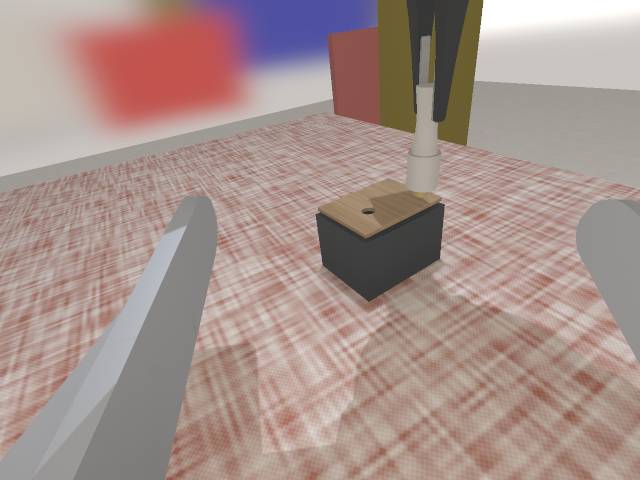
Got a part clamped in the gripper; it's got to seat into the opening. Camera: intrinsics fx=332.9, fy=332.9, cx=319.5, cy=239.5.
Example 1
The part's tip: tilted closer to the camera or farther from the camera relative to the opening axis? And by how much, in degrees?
1 degree closer

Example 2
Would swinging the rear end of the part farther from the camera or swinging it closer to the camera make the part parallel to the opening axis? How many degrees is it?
1 degree closer

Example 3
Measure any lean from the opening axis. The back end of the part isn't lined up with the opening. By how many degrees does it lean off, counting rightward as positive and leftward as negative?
+2°

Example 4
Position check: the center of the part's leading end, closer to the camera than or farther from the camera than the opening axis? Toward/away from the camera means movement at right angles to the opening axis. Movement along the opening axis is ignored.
Closer

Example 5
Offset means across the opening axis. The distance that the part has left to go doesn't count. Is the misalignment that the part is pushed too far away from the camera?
No

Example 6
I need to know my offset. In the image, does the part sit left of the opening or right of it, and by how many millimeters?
Right of it, 29.2 mm

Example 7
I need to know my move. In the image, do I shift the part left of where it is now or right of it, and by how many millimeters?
Left of it, 29.2 mm
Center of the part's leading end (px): [420, 194]
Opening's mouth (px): [368, 210]
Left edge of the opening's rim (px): [361, 210]
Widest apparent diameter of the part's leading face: 15 px
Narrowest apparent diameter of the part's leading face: 6 px
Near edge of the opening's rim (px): [367, 214]
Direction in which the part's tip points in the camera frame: [0.08, 0.85, 0.53]
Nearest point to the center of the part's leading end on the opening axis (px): [367, 190]
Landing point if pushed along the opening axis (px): [419, 215]
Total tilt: 2 degrees
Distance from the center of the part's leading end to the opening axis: 30.0 mm
